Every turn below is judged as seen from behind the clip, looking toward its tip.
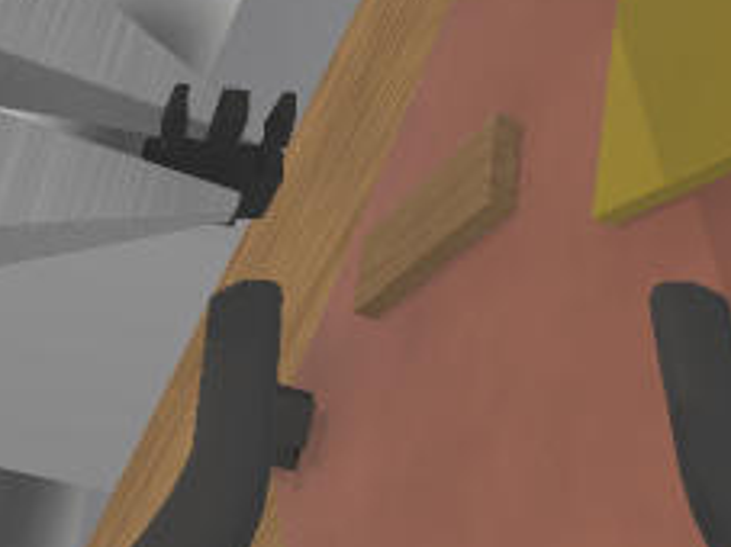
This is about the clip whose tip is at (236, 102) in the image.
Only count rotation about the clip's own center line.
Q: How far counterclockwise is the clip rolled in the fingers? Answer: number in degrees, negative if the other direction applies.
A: -12
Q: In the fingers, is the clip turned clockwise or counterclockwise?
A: Clockwise
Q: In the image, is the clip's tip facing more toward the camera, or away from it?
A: Toward
